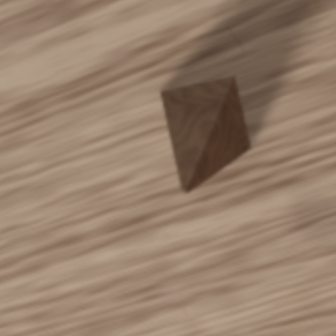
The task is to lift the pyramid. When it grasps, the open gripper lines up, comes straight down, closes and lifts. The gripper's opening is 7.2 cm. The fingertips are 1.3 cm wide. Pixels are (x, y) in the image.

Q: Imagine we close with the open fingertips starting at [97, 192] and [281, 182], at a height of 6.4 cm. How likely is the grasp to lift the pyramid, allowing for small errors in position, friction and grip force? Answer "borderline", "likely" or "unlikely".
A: likely
